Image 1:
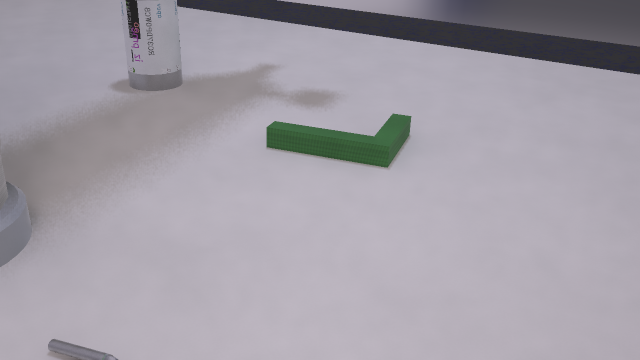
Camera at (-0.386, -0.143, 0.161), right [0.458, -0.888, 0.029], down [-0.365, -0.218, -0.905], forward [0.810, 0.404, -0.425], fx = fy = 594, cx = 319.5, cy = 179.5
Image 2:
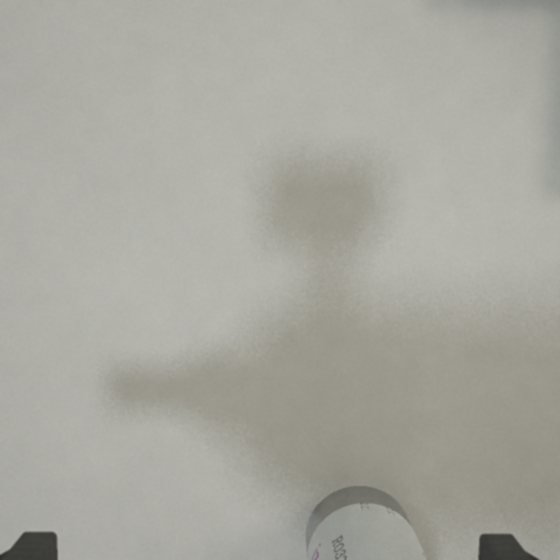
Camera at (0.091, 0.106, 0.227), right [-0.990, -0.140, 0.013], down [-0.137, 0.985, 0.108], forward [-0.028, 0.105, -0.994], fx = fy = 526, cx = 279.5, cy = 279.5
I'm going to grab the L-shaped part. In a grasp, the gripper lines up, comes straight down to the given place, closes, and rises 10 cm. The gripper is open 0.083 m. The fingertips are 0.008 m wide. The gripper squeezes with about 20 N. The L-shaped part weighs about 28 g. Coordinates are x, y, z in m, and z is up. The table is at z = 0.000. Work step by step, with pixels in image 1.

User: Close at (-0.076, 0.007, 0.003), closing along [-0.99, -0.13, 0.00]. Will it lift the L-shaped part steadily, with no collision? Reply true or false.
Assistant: Open fingertips: (303, 203) and (347, 152)
Their height above the table: 0.003 m
Way in: a finger hits the L-shaped part at (343, 132).
Answer: false
